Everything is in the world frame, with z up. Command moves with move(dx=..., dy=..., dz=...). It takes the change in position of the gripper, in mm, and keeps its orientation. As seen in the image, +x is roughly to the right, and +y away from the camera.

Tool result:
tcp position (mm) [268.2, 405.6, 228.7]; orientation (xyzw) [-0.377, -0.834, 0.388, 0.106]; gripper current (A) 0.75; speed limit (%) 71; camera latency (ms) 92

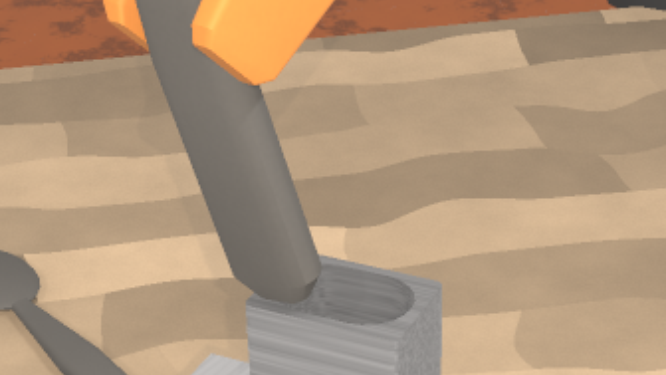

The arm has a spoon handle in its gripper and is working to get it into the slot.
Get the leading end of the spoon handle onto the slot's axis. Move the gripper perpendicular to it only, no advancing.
move(dx=8.2, dy=2.1, dz=0.0)
